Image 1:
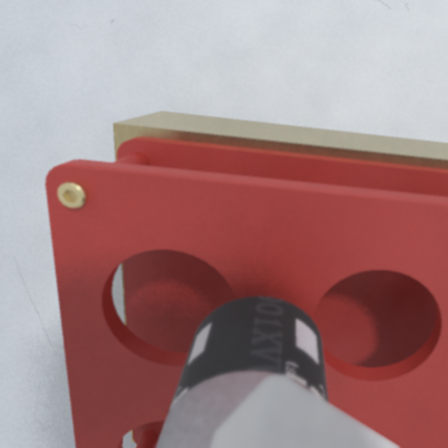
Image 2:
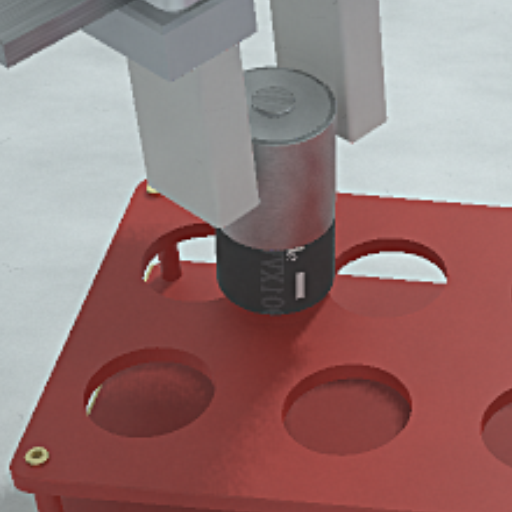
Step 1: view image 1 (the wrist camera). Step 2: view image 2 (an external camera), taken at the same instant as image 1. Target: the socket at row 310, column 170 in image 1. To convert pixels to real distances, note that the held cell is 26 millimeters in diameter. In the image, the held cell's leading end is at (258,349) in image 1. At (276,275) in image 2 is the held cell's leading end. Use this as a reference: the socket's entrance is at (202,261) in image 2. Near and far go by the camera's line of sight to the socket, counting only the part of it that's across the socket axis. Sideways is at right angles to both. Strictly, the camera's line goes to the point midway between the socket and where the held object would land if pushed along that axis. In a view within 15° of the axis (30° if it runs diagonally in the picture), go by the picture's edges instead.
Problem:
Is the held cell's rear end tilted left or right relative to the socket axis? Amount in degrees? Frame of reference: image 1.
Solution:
Right, 5 degrees
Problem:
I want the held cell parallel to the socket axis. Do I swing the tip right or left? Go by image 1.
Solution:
Right
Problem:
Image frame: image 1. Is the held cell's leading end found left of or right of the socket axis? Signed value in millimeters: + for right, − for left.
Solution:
+19.4
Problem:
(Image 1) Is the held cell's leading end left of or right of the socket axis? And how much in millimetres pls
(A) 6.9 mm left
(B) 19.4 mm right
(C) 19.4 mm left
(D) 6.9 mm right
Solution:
B
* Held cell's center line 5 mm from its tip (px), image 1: (256,367)
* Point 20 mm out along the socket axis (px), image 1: (123,382)
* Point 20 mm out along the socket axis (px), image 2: (191,193)
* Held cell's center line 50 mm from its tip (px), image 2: (273,104)
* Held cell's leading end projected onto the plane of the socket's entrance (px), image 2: (277,284)
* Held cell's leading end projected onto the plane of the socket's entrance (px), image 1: (260,341)
